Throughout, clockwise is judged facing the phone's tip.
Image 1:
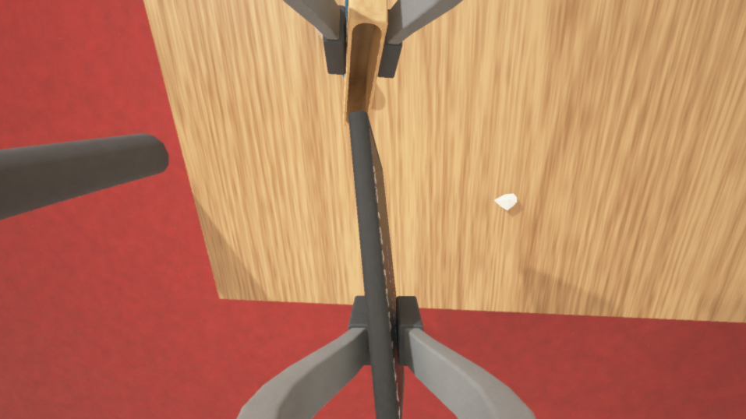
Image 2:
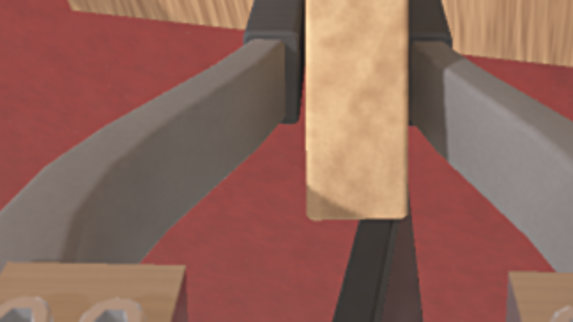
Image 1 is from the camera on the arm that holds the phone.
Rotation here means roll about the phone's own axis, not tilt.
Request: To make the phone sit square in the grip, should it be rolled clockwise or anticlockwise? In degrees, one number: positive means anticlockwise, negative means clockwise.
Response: +5
